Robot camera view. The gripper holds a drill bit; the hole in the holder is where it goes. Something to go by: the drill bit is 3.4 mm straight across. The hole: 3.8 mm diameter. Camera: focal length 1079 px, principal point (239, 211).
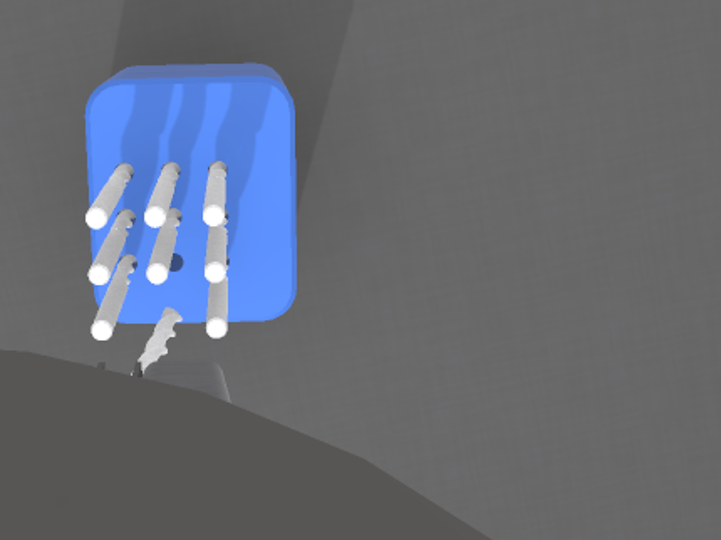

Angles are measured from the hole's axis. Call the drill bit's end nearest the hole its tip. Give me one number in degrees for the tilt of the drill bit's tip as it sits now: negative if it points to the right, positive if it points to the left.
-4°

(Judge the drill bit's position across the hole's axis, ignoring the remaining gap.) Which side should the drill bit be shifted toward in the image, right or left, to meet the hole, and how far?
Left, 1.8 mm

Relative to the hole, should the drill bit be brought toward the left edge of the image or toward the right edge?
It should be brought toward the left edge.
